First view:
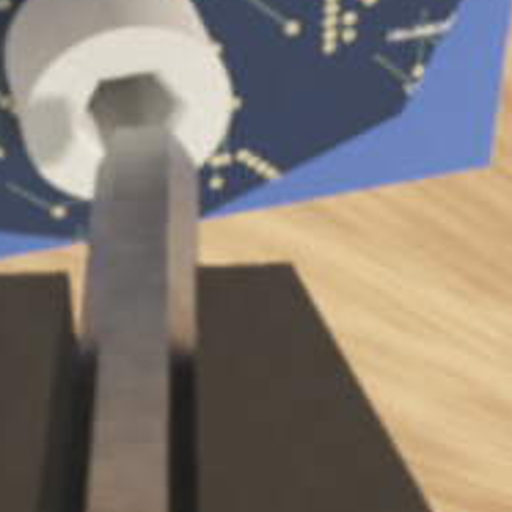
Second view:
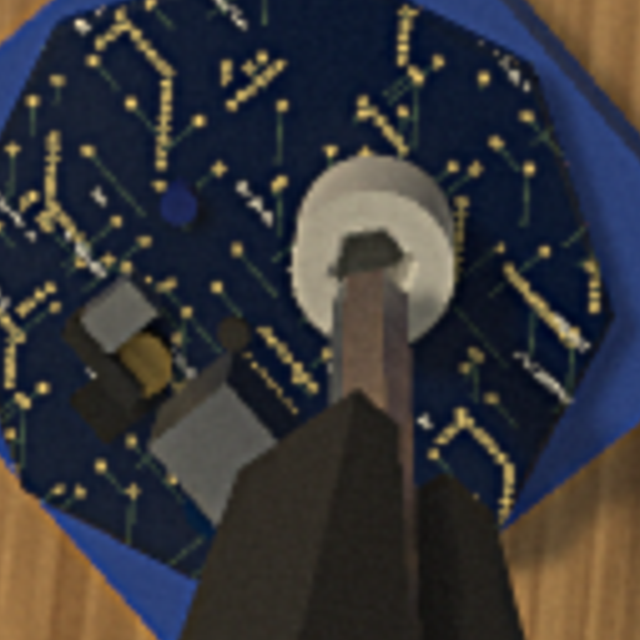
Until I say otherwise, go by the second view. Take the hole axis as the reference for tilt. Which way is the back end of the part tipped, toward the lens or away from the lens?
Away from the lens

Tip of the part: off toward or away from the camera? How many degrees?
Toward, 15.9°

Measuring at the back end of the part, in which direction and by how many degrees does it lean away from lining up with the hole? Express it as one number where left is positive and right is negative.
-3.6°
